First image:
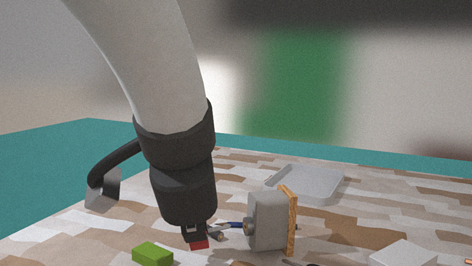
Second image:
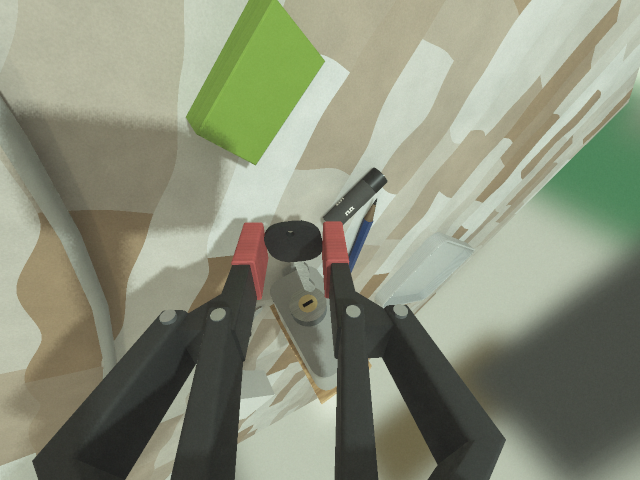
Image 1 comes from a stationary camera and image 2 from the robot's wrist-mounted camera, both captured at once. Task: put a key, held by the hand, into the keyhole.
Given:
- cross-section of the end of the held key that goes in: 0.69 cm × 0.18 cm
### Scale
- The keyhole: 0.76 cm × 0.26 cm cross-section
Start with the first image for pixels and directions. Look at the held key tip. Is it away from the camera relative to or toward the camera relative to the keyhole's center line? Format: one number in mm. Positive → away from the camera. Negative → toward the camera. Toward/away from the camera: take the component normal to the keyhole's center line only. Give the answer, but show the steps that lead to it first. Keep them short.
The first image: tip at (230, 225), keyhole at (245, 226)
The second image: tip at (311, 290), keyhole at (307, 303)
Let g be the gap along the axis, d the offset away from the first image's camera, and s the offset downward in the first image
s ≈ -3.5 mm
In the first image it looks 19.5 mm out along the axis: 0.96 g + 0.29 d = 19.5
In the second image it looks 3.3 mm across the axis (right is positive): 0.66 d - 0.75 s = 3.3
Solving: g = 20.0 mm, d = 1.0 mm
Answer: 1.0

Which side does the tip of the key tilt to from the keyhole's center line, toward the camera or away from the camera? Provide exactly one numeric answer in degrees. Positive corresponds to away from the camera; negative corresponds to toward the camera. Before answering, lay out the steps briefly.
If it were straight, the key would be seen about 76° from end-on
It's seen about 75° from end-on
Its back end leans 76 - 75 = 1° toward the camera, so its tip points away from the camera
Answer: 1

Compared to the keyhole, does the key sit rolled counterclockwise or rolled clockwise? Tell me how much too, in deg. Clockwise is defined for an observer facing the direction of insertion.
Clockwise, 30°

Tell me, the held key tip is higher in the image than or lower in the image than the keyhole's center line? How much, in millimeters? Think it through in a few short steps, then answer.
Tip at (230, 225), keyhole at (245, 226)
Gap along the axis ≈ 20.0 mm
Pushed straight in, it lands at (244, 224)
Its miss has a component of 2.6 px up in the image
Scale that way ≈ 0.76 px/mm
Offset = 2.6 / 0.76 = 3.4 mm
Answer: Higher, 3.4 mm

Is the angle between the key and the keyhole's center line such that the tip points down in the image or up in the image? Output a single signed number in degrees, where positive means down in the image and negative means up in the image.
-7

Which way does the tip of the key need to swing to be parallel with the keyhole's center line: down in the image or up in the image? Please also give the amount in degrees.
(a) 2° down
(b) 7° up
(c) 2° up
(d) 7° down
d

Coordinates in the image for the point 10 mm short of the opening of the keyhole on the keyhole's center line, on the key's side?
(238, 227)

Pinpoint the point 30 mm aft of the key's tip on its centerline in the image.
(209, 230)

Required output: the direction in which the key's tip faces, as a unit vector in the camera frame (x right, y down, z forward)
[0.94, -0.13, 0.31]

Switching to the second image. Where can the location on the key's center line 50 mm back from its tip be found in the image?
(292, 237)

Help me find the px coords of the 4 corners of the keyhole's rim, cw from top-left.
(302, 304), (311, 299), (313, 301), (304, 307)

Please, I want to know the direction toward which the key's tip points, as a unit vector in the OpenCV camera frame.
[0.15, 0.65, 0.75]

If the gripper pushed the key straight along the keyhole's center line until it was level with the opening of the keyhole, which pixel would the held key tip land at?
(313, 304)
